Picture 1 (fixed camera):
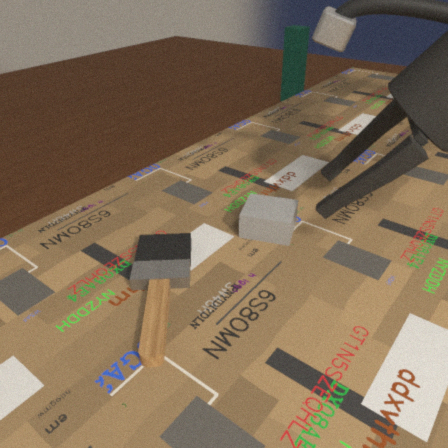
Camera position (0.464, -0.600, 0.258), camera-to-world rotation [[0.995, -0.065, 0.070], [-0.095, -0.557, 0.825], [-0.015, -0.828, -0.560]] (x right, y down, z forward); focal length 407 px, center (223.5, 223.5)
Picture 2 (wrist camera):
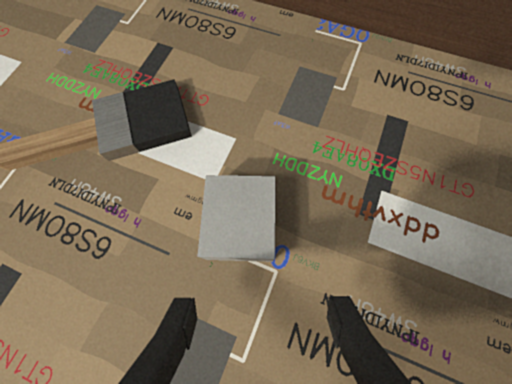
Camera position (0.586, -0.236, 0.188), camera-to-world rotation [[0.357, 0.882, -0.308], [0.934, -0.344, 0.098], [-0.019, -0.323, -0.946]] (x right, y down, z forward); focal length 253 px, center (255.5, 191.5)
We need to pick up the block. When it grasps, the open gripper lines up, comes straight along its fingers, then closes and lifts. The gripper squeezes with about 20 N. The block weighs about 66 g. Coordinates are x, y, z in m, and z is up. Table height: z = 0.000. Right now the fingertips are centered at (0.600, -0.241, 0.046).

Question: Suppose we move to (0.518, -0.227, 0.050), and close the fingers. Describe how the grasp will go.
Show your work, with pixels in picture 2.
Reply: Open fingertips: (179, 161) and (290, 159)
Their height above the table: 0.050 m
Way in: clear.
Between the pads: nothing. They close 0.026 m to the side of it.
Answer: The fingers miss it, and close on air.

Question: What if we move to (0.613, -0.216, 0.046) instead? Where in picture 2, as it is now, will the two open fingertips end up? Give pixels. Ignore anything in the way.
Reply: (251, 316) and (384, 315)

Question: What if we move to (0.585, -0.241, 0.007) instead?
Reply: (204, 280) and (303, 279)

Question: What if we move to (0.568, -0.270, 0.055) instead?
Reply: (120, 269) and (252, 267)
